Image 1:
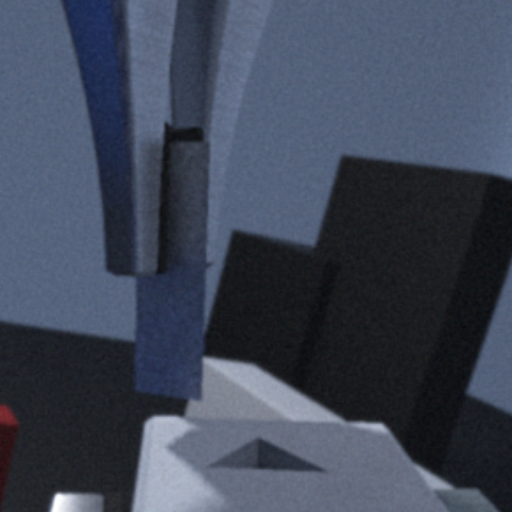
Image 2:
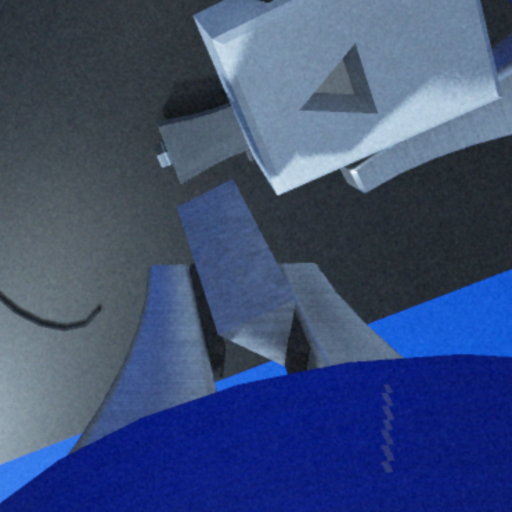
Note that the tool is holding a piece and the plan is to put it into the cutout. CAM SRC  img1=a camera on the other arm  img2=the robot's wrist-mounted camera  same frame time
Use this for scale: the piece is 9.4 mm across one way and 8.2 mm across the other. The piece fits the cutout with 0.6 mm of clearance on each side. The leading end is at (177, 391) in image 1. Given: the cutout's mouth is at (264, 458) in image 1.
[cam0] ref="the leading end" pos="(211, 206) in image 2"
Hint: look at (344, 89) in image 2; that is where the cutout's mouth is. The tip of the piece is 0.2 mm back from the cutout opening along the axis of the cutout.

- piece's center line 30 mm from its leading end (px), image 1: (183, 147)
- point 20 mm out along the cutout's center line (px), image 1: (274, 255)
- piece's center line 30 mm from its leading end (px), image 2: (264, 331)
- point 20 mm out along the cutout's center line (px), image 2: (408, 144)
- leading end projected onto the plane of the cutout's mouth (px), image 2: (211, 206)
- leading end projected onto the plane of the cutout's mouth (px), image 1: (177, 392)
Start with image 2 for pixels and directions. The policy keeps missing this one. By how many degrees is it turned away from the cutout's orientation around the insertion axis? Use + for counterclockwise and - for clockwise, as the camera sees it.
-27°
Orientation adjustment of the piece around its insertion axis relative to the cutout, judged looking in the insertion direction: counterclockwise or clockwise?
counterclockwise
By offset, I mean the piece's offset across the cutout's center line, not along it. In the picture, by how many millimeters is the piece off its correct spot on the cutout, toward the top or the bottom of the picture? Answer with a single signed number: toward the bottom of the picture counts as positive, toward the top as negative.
+18.5 mm
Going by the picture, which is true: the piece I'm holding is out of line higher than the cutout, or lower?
lower
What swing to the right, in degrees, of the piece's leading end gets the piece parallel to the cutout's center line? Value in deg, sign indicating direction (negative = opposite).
0
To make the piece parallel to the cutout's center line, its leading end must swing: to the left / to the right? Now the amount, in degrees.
0°
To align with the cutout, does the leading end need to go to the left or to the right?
right
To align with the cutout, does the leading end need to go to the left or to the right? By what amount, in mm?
right, 17.3 mm
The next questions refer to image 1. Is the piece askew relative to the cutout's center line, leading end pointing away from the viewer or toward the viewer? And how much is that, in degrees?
0°
